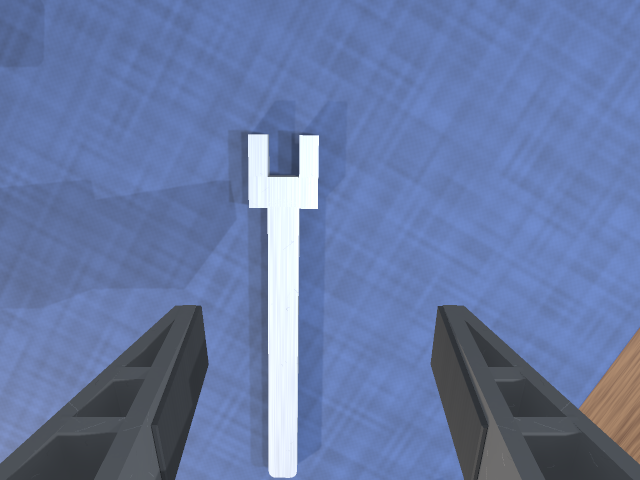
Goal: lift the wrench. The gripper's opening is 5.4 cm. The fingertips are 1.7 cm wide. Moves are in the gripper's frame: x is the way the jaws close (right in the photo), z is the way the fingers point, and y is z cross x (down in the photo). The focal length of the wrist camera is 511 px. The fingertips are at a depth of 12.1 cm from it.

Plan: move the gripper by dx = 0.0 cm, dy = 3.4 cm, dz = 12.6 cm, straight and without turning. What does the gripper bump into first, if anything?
Nothing
